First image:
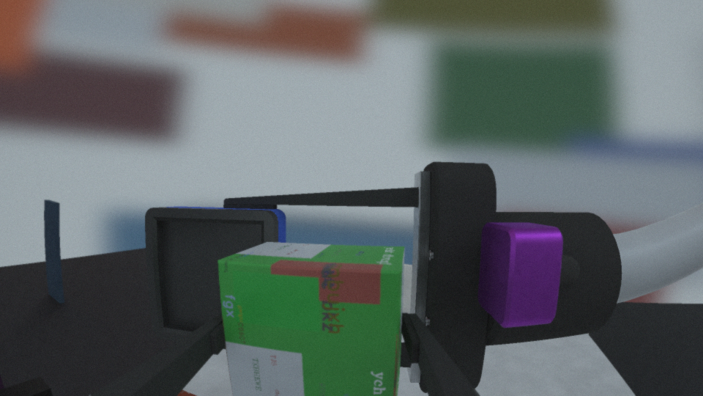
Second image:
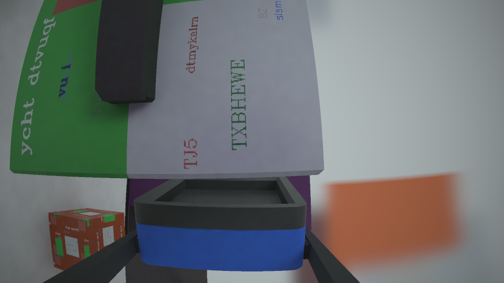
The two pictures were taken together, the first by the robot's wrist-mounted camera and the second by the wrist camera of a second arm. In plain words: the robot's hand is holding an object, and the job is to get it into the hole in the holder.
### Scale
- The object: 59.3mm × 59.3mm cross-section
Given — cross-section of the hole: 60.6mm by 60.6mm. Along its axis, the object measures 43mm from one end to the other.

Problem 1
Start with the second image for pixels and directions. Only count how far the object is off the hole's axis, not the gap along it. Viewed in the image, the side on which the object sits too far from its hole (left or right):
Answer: Left

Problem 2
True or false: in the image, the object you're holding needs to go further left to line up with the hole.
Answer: False

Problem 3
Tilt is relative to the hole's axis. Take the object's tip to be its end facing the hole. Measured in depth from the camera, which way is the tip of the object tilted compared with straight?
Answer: Toward the camera

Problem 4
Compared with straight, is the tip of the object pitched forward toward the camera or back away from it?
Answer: The tip is pitched forward toward the camera.

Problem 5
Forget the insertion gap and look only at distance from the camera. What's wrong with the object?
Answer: Too close to the camera.

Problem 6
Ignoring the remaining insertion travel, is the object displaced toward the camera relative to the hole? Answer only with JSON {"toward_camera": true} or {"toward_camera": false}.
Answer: {"toward_camera": true}
